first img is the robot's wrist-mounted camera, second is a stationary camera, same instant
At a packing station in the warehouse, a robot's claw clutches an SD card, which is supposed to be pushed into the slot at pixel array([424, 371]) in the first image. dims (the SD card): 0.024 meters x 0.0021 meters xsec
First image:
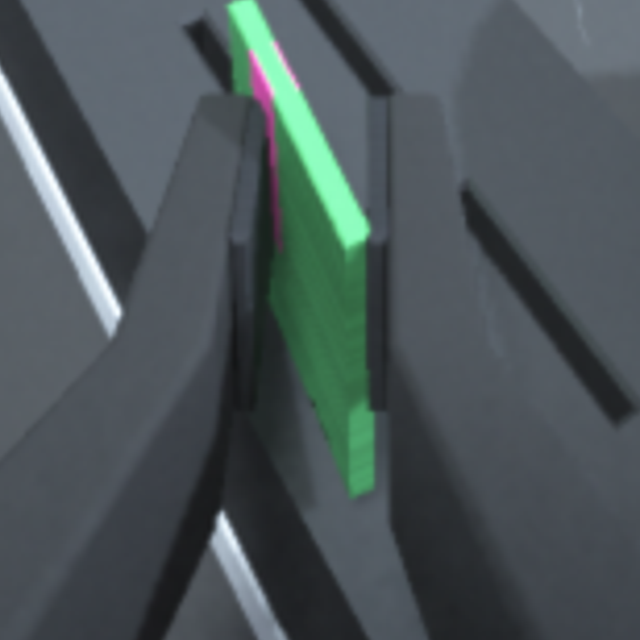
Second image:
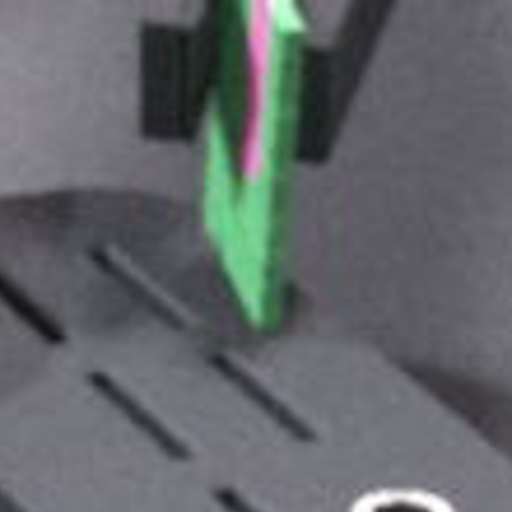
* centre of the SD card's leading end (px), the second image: (240, 277)
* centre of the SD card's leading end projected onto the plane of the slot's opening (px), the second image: (240, 293)
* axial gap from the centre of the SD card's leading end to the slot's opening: 2 mm
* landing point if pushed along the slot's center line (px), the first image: (305, 369)
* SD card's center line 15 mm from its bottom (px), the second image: (251, 138)
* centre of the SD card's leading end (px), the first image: (306, 360)
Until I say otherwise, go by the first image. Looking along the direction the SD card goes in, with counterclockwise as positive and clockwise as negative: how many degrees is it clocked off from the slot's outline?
-9.6°
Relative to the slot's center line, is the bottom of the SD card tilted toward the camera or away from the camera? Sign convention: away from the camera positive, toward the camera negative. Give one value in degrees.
-5.6
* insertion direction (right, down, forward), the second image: [-0.02, 0.85, 0.53]
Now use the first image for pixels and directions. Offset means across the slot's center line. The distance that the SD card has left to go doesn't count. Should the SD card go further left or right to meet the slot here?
right
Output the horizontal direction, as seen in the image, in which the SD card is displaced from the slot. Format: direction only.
left
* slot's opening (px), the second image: (139, 285)
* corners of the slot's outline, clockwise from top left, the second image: (83, 248), (105, 245), (196, 323), (174, 326)
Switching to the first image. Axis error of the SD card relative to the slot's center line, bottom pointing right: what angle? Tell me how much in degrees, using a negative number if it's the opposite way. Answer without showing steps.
4.8
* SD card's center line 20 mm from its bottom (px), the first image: (298, 212)
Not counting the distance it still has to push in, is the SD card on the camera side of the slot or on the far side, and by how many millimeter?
On the camera side, 2 mm.
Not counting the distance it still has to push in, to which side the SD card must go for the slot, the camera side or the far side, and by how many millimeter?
To the far side, 2 mm.
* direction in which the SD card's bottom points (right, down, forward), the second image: [-0.07, 0.78, 0.63]
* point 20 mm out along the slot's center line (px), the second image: (141, 91)
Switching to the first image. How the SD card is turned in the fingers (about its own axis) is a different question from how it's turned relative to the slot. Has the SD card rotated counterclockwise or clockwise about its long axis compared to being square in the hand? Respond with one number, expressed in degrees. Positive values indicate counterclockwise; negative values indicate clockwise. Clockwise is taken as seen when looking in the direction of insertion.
24.6
